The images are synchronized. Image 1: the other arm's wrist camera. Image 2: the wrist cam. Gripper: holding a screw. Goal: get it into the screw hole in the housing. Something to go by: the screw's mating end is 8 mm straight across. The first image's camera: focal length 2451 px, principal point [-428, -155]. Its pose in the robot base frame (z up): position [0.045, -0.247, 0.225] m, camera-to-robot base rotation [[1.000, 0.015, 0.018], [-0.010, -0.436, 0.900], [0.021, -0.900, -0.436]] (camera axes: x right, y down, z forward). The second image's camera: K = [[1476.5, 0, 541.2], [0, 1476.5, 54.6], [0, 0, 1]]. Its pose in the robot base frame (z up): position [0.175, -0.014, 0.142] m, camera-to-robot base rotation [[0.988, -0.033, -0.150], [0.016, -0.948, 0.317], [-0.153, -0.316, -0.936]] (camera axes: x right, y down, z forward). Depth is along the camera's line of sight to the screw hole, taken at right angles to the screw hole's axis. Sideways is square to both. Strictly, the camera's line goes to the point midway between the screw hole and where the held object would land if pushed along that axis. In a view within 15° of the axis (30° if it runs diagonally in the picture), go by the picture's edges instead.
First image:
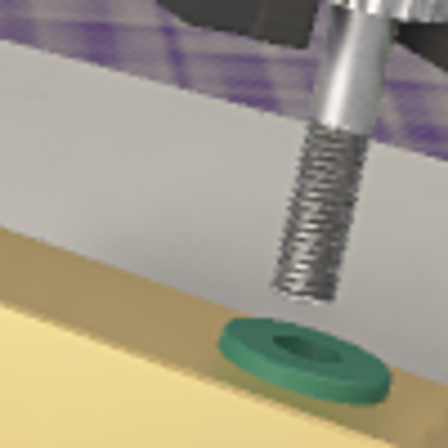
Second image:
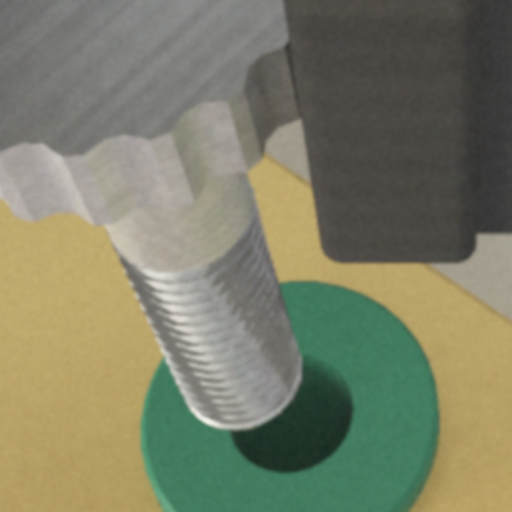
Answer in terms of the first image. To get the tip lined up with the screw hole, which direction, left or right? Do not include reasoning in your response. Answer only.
Right
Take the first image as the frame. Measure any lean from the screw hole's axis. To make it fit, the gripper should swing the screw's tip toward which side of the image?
Left
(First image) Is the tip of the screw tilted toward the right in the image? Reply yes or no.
yes
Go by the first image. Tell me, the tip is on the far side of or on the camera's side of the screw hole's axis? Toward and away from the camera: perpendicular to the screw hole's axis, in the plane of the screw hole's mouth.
Camera's side
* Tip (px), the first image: [302, 294]
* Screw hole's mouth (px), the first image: [307, 349]
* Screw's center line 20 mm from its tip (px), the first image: [337, 137]
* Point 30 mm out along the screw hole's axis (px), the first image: [370, 115]
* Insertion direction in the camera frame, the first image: [-0.21, 0.97, 0.15]
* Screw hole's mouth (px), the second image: [290, 412]
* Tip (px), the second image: [242, 375]
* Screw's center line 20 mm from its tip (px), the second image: [186, 224]
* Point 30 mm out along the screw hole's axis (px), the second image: [240, 196]
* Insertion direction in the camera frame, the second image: [-0.05, 0.58, 0.82]
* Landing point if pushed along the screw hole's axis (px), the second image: [253, 413]
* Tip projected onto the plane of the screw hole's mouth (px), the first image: [288, 345]
